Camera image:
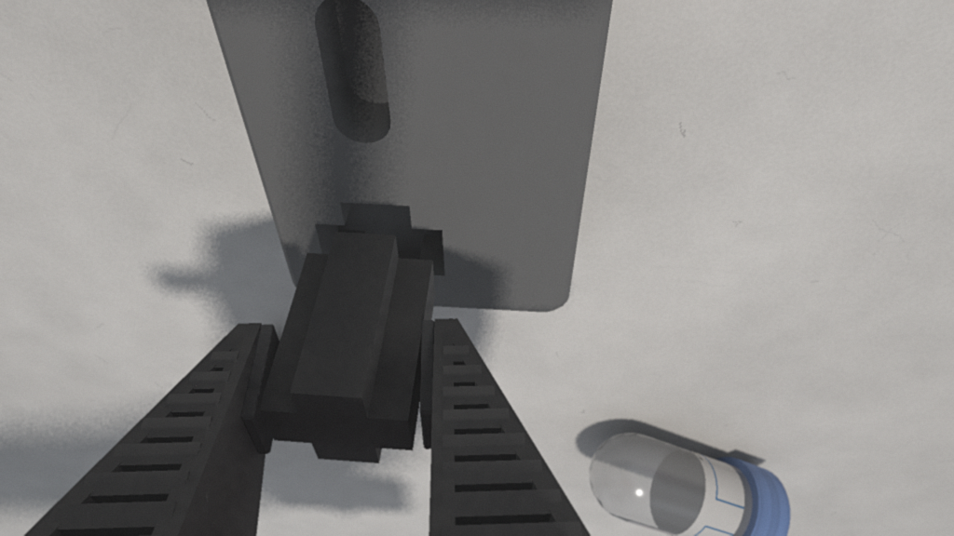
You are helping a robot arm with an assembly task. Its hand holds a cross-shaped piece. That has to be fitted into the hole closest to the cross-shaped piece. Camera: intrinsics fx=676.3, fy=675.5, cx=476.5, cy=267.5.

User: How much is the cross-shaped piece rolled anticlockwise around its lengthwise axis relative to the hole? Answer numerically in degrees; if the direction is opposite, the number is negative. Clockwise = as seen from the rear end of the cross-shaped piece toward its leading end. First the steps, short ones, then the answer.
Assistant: Across its leading end, its midline runs from (312, 271) to (434, 278)
Matched to the hole, that would run from (312, 271) to (433, 278)
So it's rolled about 1° clockwise
Final answer: -1

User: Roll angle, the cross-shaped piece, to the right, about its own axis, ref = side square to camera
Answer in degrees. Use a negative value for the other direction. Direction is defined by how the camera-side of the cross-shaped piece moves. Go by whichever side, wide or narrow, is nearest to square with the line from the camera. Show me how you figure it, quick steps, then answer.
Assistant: Across its leading end, its midline runs from (312, 271) to (434, 278)
Square to the camera, that would run from (311, 261) to (432, 287)
So it's rolled about 14° to the left
Final answer: -14

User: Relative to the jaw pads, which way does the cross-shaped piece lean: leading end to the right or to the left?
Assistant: right

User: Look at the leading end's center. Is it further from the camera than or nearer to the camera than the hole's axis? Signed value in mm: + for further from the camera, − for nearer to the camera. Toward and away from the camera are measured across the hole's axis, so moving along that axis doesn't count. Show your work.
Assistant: Leading end at (373, 274), hole at (381, 250)
Gap along the axis ≈ 15.4 mm
Pushed straight in, it lands at (385, 222)
Its miss has a component of 28.1 px nearer to the camera
Scale that way ≈ 3.11 px/mm
Offset = 28.1 / 3.11 = 9.0 mm
Final answer: -9.0

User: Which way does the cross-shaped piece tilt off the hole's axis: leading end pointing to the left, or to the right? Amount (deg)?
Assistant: 1 degree left

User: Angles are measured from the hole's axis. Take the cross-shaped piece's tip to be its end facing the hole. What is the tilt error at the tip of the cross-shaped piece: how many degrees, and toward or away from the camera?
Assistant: 3° toward the camera

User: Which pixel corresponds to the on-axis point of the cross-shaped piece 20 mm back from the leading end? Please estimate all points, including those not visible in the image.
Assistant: (354, 359)

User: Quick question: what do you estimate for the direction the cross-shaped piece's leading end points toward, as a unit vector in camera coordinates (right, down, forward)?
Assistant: [0.08, -0.77, 0.63]

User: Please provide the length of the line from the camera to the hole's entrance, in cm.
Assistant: 15.6 cm

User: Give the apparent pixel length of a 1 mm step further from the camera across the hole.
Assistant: 3.0

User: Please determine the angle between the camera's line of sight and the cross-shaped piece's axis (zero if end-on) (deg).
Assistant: 53

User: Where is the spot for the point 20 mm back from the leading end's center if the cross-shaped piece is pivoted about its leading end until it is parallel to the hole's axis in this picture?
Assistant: (353, 355)

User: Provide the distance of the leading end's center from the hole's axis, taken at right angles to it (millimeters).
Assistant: 9.1
